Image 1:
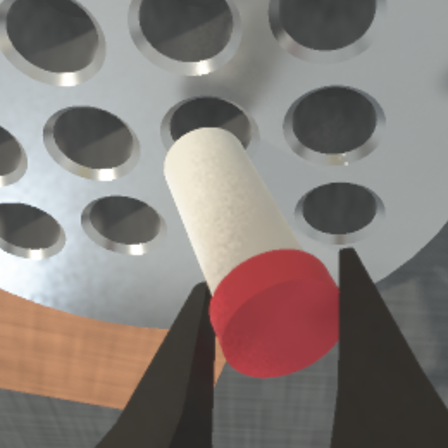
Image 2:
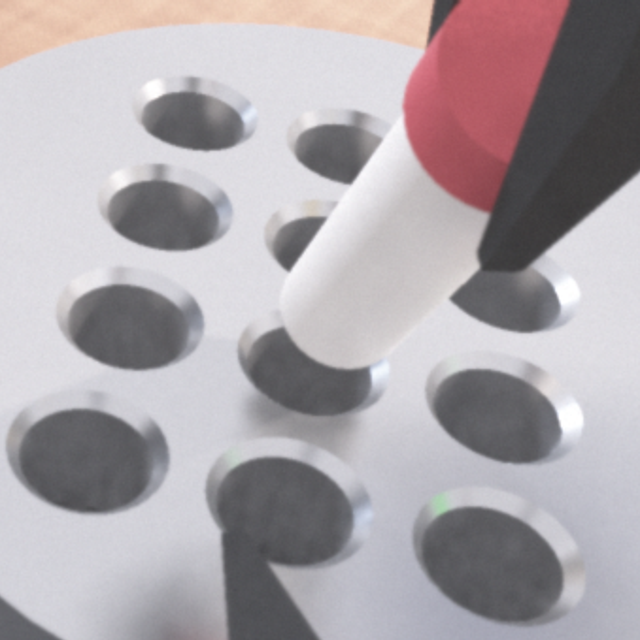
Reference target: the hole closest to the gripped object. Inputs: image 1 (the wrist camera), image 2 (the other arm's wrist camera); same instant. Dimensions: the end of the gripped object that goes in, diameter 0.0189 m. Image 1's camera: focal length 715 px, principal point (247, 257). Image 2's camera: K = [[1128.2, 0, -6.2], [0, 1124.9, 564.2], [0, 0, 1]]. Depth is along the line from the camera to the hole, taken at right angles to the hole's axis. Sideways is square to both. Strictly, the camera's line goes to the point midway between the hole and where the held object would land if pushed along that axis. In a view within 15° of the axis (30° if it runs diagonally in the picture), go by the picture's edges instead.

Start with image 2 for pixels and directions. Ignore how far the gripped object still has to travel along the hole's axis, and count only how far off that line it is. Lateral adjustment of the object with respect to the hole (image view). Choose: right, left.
Left
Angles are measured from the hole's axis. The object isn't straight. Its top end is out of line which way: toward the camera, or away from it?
toward
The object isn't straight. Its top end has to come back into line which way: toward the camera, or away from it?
away
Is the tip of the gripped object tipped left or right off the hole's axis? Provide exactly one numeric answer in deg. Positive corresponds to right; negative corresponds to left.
-10
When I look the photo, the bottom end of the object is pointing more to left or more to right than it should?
left
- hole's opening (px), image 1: (210, 136)
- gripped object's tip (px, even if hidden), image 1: (204, 162)
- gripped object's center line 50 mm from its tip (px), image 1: (274, 307)
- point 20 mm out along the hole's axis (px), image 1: (201, 196)
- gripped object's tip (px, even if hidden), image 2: (340, 311)
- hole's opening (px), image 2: (313, 360)
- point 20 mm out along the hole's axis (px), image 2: (353, 259)
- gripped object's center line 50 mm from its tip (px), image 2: (515, 110)
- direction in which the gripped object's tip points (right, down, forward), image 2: [-0.07, 0.21, 0.98]
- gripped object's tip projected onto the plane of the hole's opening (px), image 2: (320, 361)
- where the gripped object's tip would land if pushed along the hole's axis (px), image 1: (208, 133)
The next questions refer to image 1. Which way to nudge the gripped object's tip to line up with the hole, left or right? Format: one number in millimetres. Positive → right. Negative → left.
1
